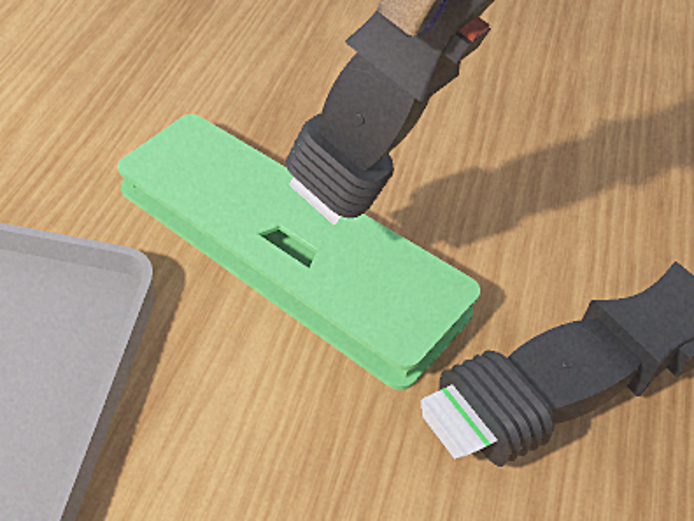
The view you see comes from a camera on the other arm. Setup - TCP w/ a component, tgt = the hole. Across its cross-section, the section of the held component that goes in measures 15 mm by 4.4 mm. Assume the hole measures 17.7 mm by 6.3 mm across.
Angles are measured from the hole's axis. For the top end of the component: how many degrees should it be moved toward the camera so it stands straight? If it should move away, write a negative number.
-5°
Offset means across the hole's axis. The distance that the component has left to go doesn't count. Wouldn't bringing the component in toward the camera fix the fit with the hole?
No
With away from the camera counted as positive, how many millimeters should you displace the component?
4 mm
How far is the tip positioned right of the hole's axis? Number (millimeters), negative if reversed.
+6
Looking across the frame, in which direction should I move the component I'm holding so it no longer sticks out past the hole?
To the left.
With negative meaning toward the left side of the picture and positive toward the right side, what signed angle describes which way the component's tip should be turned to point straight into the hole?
+16°
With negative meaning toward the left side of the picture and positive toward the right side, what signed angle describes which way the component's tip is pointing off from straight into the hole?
-16°
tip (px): [316, 201]
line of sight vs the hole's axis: 41°
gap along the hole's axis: 22 mm
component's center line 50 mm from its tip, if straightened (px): [333, 31]
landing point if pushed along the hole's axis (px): [311, 258]
